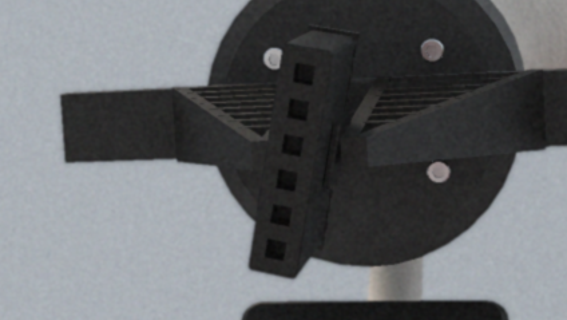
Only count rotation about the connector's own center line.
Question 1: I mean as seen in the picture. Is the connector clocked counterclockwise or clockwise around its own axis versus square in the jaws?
Clockwise
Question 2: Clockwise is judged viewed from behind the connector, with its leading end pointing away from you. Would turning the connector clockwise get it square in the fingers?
Yes
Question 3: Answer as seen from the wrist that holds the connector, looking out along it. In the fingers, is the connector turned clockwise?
No
